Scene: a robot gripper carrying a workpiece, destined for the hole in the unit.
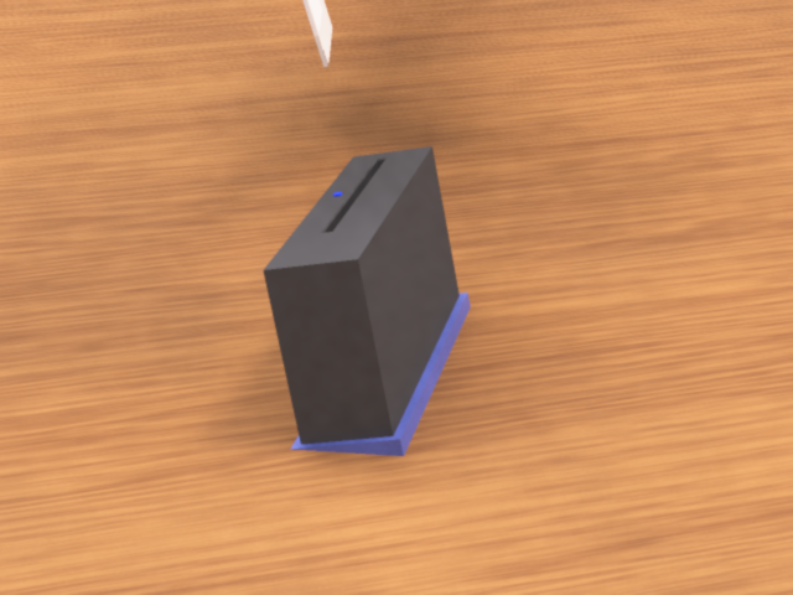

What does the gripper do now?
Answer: Tilt the workpiece's back end 6 degrees right, pivoting on its tip. Roll it 13 degrees clockwise, as seen from its back end. Shift the workpiece 8.1 mm closer to the camera. Then push it straight in.
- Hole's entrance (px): [355, 193]
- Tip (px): [328, 46]
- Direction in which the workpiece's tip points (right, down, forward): [0.29, 0.91, 0.28]
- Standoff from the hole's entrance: 31.3 mm
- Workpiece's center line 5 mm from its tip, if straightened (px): [324, 24]
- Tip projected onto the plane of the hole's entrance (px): [355, 183]
